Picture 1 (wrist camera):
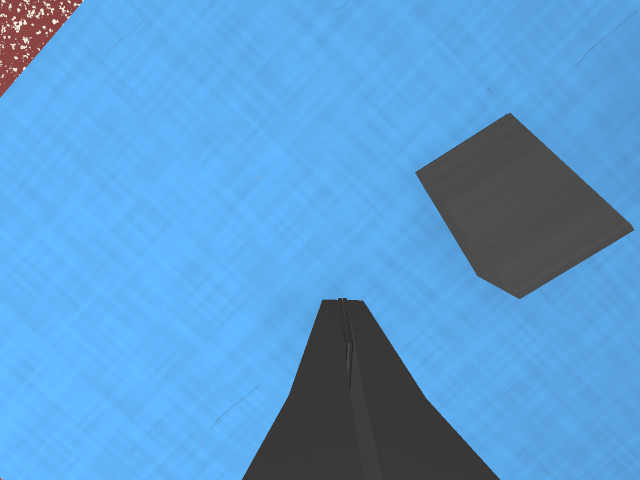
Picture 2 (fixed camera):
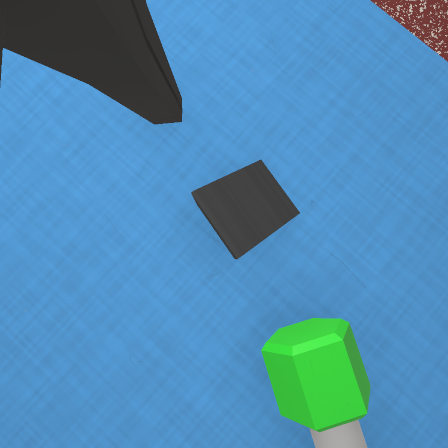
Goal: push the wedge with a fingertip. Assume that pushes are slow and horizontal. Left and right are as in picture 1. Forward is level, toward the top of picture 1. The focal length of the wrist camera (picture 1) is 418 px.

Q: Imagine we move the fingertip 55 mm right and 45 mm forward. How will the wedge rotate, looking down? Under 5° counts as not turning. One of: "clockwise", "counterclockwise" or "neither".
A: clockwise
